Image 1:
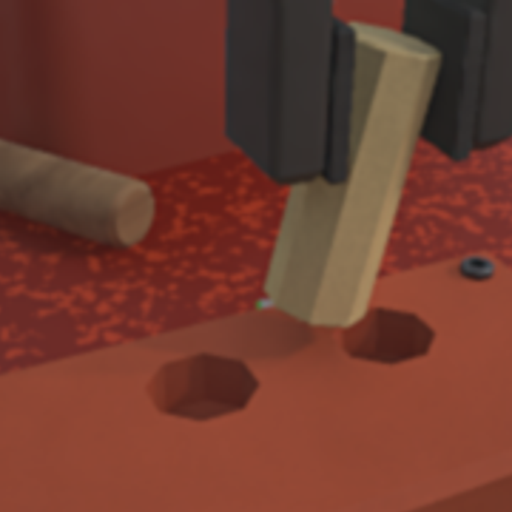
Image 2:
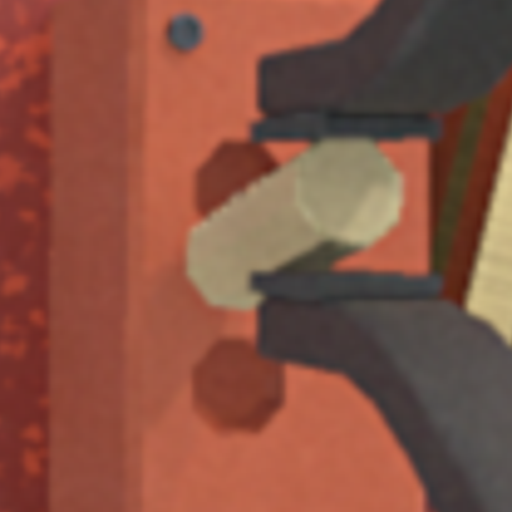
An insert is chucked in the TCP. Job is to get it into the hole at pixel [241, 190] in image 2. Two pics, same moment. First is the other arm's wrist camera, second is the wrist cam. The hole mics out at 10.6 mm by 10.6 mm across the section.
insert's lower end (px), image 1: (313, 305)
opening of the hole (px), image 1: (384, 334)
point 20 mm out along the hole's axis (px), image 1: (390, 166)
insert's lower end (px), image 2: (232, 260)
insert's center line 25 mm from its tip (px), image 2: (329, 200)
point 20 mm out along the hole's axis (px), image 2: (318, 194)
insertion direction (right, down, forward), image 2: [-0.39, -0.03, 0.92]
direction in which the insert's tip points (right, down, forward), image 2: [-0.38, 0.25, 0.89]
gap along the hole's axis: 4.2 mm
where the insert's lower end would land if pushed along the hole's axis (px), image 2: (217, 258)
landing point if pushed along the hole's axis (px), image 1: (313, 338)
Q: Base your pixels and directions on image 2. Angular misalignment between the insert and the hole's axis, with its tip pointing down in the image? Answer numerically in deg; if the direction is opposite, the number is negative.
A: 16
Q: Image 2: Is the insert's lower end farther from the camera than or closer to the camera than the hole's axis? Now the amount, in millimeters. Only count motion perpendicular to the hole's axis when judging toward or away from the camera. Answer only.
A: closer, 1.9 mm
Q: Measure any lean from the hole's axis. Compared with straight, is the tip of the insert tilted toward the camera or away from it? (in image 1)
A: The tip is tilted 8° toward the camera.
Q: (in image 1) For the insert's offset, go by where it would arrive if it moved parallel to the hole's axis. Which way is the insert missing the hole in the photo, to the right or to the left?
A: It's missing it to the left.
